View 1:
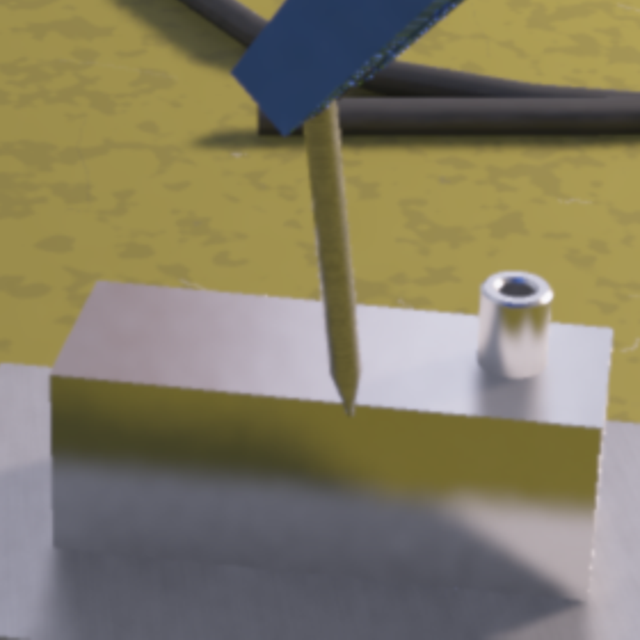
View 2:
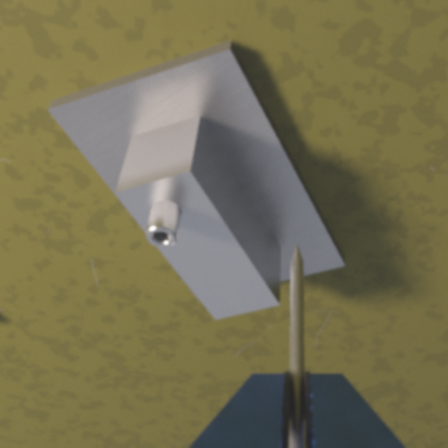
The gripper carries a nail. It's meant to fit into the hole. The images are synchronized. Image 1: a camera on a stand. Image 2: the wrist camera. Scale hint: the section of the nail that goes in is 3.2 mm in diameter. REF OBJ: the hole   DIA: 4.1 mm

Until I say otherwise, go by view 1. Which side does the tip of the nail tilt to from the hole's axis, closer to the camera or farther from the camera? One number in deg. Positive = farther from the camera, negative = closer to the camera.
-3.4

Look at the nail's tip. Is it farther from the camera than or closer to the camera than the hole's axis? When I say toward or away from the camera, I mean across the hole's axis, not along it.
closer

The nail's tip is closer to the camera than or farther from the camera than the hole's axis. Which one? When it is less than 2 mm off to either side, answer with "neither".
closer

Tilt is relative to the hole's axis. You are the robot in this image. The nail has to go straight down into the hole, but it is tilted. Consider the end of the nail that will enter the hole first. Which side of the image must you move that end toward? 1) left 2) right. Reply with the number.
1

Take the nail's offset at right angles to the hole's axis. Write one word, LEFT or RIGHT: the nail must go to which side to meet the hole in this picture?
RIGHT

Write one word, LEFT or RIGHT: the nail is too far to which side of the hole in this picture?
LEFT
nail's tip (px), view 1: x=350, y=415
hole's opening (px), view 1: x=516, y=287
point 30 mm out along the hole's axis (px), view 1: x=533, y=34
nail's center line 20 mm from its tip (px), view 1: x=331, y=228
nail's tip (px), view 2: x=297, y=245
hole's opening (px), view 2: x=160, y=238
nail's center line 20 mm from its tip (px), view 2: x=297, y=319
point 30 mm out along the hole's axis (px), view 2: x=138, y=344
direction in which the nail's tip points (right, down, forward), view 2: [0.00, -0.74, 0.68]
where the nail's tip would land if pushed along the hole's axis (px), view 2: x=297, y=242
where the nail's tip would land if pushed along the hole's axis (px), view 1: x=350, y=425

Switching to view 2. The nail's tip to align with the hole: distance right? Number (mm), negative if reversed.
-34.2
